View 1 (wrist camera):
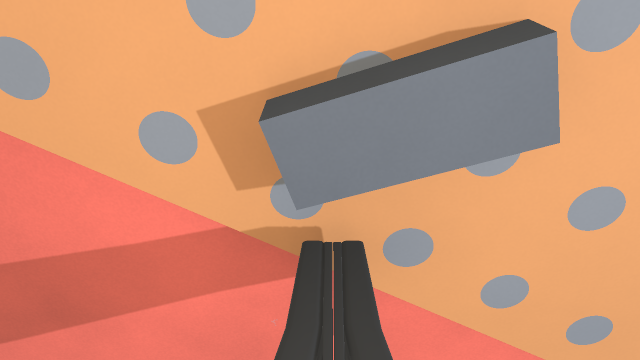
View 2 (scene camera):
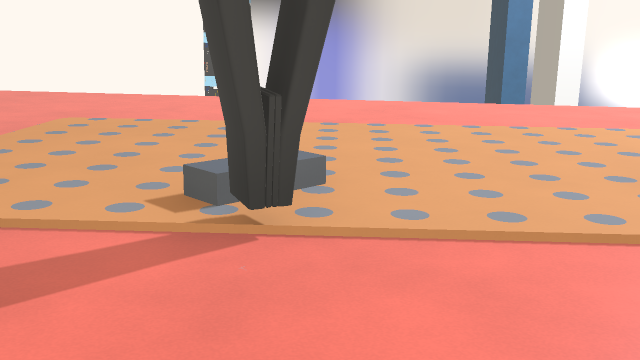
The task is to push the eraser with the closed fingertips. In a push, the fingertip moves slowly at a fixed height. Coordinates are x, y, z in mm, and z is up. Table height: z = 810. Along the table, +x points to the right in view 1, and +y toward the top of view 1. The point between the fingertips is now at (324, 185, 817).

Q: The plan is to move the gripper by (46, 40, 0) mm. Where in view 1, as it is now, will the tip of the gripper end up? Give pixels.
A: (578, 113)

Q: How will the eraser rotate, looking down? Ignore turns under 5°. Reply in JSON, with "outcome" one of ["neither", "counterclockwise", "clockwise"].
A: {"outcome": "counterclockwise"}
